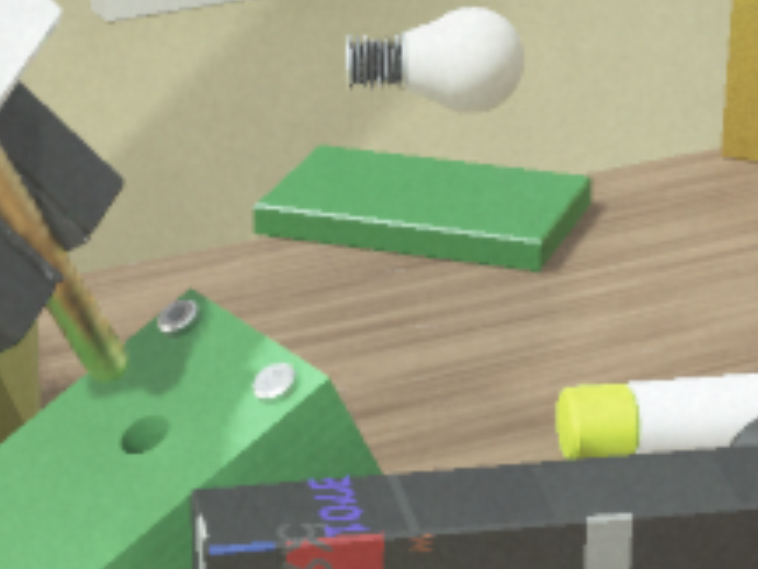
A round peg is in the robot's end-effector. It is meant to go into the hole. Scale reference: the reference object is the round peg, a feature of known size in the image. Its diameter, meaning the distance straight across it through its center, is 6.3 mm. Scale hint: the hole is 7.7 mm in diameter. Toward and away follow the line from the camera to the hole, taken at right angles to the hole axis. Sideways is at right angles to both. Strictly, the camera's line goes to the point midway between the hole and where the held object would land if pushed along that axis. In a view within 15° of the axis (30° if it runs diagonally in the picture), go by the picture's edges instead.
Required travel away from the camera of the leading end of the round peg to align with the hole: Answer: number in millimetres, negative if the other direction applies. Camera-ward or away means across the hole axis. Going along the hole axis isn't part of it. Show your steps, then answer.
Tip at (115, 375), hole at (144, 434)
Gap along the axis ≈ 10.8 mm
Pushed straight in, it lands at (149, 428)
Its miss has a component of 3.1 px away from the camera
Scale that way ≈ 4.19 px/mm
Offset = 3.1 / 4.19 = 0.7 mm
So: -0.7

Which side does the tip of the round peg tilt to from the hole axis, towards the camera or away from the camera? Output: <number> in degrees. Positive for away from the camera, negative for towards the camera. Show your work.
If it were straight, the round peg would be seen about 55° from end-on
It's seen about 53° from end-on
Its back end leans 55 - 53 = 2° towards the camera, so its tip points away from the camera
So: 2

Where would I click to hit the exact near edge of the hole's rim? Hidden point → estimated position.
(153, 448)

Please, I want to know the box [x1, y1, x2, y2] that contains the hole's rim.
[120, 414, 169, 454]

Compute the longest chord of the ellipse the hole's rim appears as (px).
54 px

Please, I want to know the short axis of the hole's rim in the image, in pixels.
32 px

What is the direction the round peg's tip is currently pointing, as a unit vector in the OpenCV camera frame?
[0.42, 0.65, 0.63]

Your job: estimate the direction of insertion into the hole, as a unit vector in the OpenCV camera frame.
[0.44, 0.67, 0.60]

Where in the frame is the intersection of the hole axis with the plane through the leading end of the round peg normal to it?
(111, 381)

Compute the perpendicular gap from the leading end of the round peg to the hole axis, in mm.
1.2 mm
